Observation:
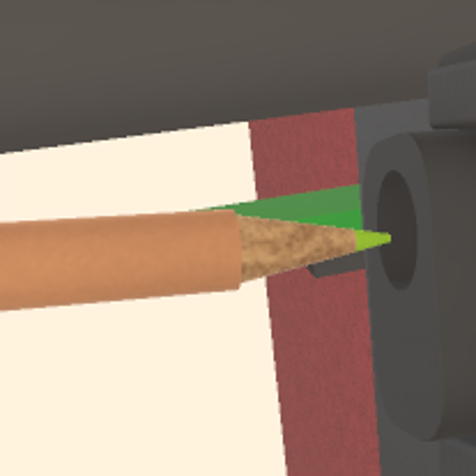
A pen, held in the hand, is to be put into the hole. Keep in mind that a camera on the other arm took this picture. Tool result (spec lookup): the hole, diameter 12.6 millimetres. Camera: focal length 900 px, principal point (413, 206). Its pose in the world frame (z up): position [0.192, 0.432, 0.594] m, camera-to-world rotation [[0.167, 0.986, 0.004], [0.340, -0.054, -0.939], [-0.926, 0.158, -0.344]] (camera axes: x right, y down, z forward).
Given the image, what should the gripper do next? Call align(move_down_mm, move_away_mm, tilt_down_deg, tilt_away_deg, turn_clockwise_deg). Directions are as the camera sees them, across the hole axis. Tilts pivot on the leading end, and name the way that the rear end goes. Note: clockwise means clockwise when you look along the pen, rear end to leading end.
align(-0.7, -0.8, 0, 0, 0)

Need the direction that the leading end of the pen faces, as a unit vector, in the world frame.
[0.10, -0.01, -0.99]

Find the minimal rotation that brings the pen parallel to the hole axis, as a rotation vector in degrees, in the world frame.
[0, 0, 0]

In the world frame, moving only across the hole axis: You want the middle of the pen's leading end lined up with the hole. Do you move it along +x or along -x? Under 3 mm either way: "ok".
ok
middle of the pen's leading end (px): (389, 237)
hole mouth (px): (395, 230)
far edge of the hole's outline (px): (377, 232)
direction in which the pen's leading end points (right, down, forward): [0.93, -0.06, 0.35]

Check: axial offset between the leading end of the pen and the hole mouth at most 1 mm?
yes
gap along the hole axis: 0 mm
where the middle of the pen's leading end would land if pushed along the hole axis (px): (393, 237)
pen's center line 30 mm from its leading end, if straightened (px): (84, 260)
